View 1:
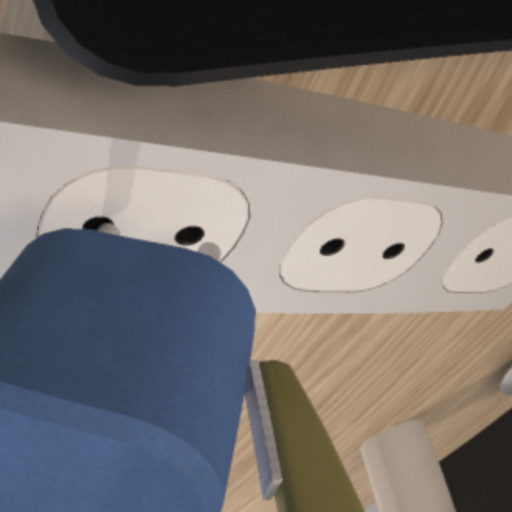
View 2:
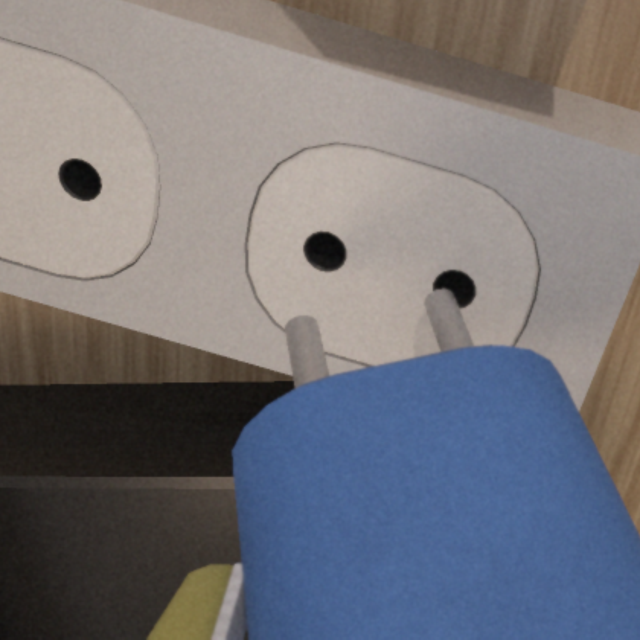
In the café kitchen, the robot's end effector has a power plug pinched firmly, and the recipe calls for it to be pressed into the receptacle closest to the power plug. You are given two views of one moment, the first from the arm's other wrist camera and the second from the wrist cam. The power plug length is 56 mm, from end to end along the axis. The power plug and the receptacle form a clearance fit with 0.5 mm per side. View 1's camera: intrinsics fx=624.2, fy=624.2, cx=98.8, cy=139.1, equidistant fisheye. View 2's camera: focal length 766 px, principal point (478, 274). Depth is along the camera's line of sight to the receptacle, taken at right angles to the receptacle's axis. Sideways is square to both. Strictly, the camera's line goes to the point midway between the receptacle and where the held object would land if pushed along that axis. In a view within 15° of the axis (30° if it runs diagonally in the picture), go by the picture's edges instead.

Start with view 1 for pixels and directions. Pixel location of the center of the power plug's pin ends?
(159, 241)
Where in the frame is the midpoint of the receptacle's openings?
(145, 231)
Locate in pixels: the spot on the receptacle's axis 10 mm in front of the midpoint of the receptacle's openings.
(153, 272)
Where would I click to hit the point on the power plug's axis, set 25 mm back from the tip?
(123, 323)
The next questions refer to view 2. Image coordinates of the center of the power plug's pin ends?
(371, 310)
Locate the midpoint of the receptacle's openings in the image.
(389, 270)
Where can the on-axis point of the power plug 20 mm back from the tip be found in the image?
(404, 427)
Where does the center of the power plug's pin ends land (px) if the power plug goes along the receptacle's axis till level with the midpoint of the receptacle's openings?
(379, 292)
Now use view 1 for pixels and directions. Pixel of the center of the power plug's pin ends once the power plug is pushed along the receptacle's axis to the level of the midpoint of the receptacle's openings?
(154, 219)
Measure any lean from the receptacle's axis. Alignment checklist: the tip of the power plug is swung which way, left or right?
right
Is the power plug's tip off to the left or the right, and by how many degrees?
The right, 18.8°
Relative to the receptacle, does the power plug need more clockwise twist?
Yes.
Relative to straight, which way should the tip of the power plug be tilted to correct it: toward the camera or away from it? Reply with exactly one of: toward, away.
toward
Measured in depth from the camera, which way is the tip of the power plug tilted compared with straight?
Away from the camera
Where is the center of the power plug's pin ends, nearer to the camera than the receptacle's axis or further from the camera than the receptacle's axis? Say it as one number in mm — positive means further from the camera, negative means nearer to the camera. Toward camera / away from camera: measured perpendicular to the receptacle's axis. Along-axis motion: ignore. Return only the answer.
-3
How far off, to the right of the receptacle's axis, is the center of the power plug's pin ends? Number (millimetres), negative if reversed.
+2
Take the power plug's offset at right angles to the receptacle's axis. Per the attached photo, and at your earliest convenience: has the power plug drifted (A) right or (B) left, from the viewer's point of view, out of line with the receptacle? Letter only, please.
A
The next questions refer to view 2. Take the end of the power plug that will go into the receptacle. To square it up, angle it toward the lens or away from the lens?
Away from the lens
